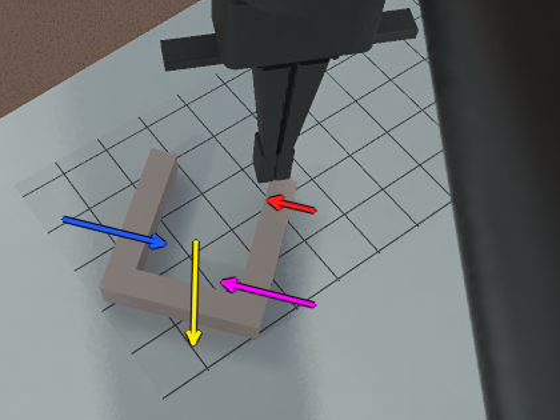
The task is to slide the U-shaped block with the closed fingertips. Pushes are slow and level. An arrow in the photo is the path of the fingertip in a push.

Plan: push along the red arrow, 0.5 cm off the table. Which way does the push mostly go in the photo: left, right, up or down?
left

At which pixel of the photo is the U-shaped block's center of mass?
[197, 253]

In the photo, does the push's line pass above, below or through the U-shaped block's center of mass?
Above it

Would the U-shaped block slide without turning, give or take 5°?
No
